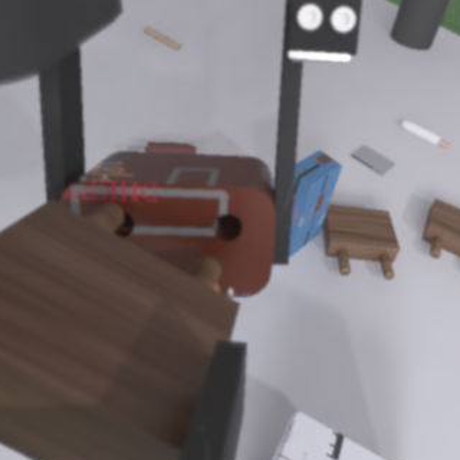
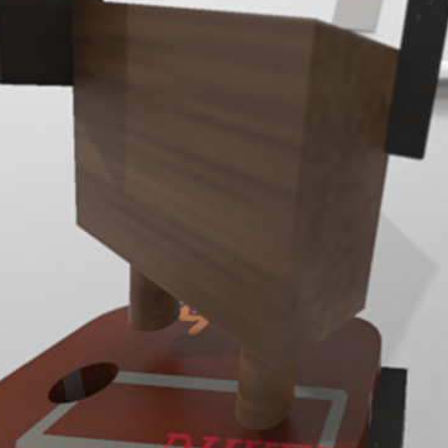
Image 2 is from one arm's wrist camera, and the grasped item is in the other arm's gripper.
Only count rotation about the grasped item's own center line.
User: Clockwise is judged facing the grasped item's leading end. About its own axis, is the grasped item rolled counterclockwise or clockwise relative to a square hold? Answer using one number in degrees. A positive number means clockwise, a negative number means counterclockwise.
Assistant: -26
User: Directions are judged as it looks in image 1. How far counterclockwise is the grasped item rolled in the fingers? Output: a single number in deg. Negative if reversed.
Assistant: -26
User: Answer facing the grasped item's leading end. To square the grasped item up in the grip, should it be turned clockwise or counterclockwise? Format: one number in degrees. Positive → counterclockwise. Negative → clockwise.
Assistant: -26
